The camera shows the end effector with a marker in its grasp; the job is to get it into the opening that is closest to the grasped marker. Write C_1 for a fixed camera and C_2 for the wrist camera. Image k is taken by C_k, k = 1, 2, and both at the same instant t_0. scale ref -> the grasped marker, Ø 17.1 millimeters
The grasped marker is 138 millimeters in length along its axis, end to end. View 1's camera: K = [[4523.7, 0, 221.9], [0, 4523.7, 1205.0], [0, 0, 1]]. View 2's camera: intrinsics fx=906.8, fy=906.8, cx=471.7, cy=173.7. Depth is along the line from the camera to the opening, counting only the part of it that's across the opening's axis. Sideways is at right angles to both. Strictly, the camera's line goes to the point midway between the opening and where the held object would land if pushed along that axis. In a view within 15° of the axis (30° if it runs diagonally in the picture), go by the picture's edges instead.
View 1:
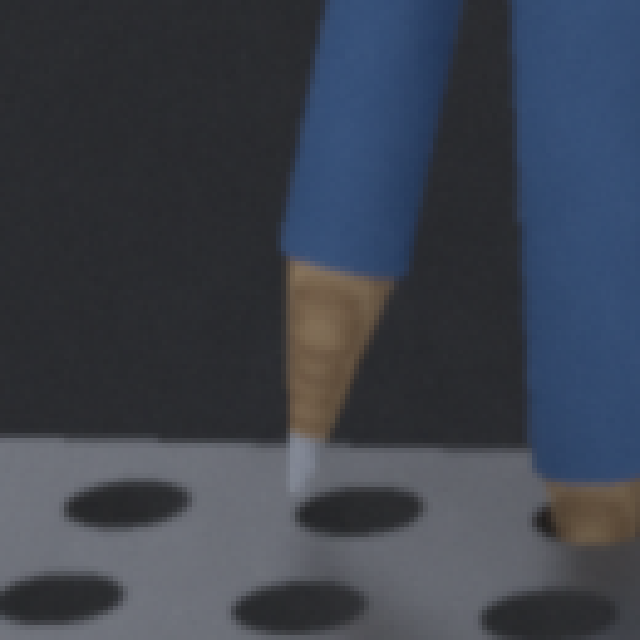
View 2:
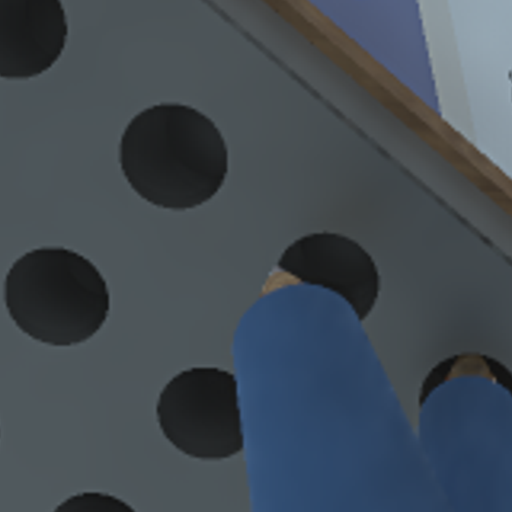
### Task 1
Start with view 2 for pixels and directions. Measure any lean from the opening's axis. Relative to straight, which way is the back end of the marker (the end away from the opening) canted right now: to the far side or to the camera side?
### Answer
Camera side
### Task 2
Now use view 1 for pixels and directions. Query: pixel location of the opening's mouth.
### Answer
(359, 511)
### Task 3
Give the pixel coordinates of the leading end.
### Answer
(296, 491)
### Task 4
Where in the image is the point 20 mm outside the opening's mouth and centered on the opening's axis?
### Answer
(350, 369)
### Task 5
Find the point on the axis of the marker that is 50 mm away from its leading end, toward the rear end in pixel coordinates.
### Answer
(371, 119)
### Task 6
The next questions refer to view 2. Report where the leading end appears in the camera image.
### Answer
(276, 271)
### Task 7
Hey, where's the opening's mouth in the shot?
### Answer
(326, 282)
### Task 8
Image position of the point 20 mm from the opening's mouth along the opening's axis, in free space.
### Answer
(305, 328)
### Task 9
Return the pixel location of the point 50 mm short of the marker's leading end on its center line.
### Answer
(317, 408)
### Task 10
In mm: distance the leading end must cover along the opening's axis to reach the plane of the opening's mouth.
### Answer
4 mm
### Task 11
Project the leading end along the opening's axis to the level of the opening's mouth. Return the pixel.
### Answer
(281, 264)
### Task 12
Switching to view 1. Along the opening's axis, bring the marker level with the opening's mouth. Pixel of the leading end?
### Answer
(298, 516)
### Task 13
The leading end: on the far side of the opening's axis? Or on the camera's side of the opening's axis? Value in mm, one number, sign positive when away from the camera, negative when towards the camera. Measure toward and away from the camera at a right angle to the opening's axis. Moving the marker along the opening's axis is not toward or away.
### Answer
0
